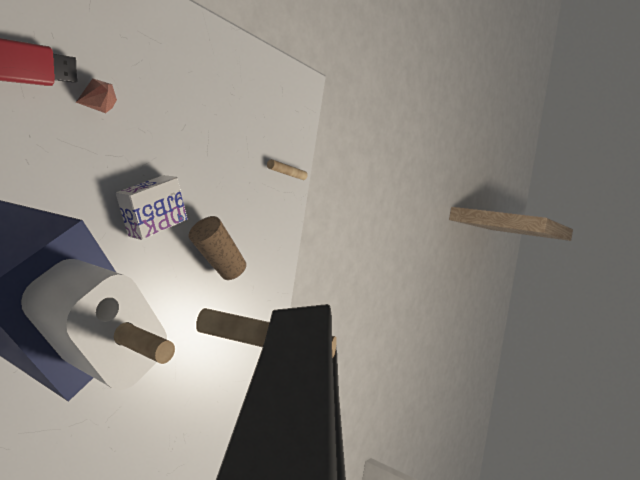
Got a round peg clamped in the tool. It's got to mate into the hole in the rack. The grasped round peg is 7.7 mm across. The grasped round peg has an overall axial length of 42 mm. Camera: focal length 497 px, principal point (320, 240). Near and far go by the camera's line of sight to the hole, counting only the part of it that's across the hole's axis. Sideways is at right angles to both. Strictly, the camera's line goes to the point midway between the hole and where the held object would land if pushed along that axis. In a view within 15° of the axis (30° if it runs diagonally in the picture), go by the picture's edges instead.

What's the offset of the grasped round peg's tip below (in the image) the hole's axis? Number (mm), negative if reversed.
-7.7
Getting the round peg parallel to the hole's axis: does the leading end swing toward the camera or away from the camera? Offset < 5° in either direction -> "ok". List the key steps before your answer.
If it were straight, the round peg would be seen about 44° from end-on
It's seen about 64° from end-on
Its rear end leans 64 - 44 = 20° away from the camera, so its leading end points toward the camera
=> away
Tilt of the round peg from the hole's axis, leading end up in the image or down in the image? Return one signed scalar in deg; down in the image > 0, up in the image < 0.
7
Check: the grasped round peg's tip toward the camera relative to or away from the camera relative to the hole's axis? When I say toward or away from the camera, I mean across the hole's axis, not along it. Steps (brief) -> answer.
Leading end at (202, 320), hole at (107, 309)
Gap along the axis ≈ 37.8 mm
Pushed straight in, it lands at (131, 294)
Its miss has a component of 14.7 px away from the camera
Scale that way ≈ 2.47 px/mm
Offset = 14.7 / 2.47 = 6.0 mm
=> away
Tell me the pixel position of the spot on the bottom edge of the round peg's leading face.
(198, 332)
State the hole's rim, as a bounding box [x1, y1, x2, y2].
[95, 297, 119, 321]
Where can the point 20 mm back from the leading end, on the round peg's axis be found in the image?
(262, 333)
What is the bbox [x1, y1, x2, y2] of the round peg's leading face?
[195, 307, 208, 332]
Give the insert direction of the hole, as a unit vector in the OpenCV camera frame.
[-0.80, -0.15, 0.58]
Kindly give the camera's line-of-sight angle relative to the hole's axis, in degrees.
35
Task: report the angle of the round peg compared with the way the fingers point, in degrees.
73
